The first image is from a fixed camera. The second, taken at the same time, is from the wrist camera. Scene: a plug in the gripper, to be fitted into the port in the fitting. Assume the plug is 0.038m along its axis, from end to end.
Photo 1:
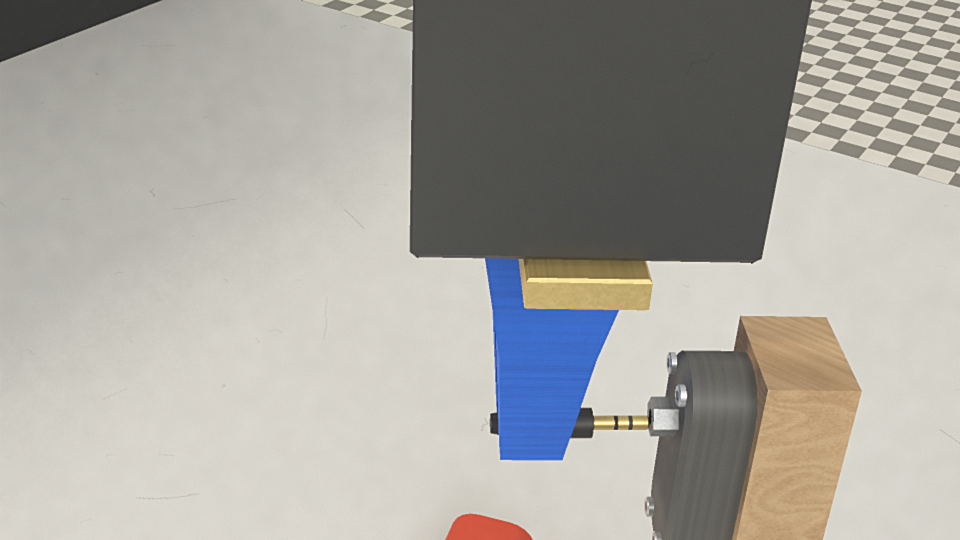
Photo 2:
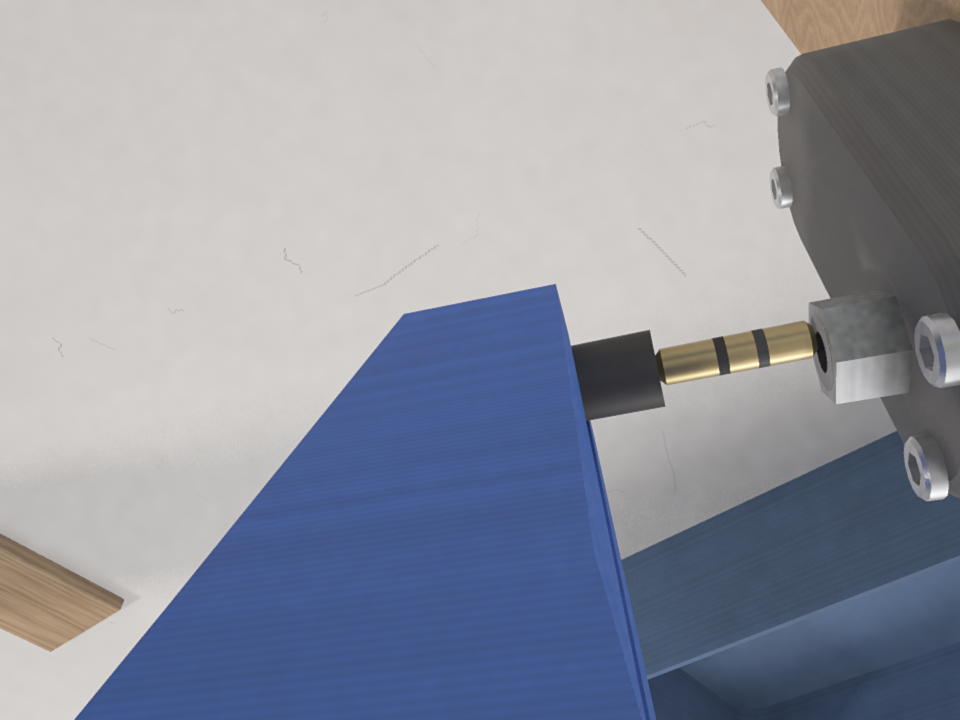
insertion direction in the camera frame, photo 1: [1.00, 0.02, 0.05]
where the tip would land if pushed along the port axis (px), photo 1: [649, 422]
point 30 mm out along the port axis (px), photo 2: [492, 408]
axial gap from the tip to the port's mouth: 0.2 mm
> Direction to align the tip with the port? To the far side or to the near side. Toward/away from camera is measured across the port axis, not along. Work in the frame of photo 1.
near side
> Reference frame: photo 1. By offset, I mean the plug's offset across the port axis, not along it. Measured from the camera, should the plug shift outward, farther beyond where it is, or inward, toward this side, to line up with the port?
Inward
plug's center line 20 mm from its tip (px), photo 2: [594, 380]
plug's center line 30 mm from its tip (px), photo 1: [525, 423]
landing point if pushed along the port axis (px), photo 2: [815, 337]
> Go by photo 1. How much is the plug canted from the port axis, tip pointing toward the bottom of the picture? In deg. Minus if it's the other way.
-0.9
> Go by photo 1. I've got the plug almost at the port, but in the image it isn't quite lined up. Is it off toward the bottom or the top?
bottom
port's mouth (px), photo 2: [821, 352]
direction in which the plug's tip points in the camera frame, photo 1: [1.00, 0.00, 0.07]
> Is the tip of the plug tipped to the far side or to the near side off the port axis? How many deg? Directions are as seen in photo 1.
far side, 1.0°
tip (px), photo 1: [648, 422]
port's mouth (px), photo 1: [650, 416]
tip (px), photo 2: [813, 338]
